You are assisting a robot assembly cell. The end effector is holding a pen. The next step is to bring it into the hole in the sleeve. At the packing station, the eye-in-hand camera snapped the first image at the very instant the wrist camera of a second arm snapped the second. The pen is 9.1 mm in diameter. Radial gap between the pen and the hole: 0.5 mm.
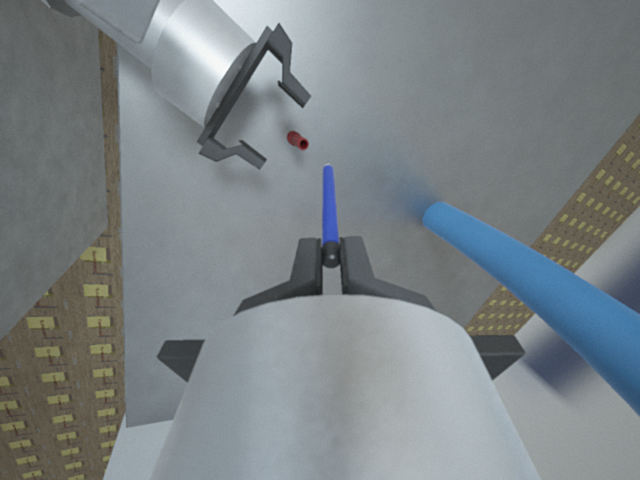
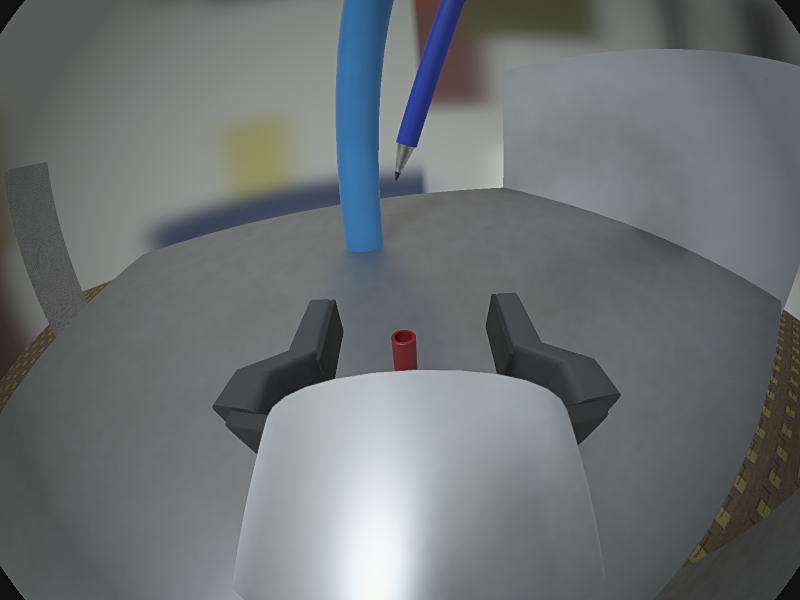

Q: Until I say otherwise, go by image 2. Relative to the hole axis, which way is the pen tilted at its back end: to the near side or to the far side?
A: near side
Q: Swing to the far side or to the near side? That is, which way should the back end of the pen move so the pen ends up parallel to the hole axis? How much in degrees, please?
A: 10° to the far side
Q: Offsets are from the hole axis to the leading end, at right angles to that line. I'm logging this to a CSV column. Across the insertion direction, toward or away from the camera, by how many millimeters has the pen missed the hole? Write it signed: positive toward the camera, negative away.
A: -1
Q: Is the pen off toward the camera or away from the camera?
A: away from the camera
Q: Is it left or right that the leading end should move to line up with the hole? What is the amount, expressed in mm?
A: 2 mm left
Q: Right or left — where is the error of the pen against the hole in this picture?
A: Right
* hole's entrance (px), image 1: (303, 144)
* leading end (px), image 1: (327, 162)
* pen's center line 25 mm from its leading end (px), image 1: (328, 174)
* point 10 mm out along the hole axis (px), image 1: (305, 145)
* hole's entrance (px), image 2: (403, 336)
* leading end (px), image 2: (395, 180)
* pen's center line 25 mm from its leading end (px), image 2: (411, 126)
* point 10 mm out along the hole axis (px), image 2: (402, 321)
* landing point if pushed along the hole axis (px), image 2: (406, 334)
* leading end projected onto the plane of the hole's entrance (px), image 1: (303, 146)
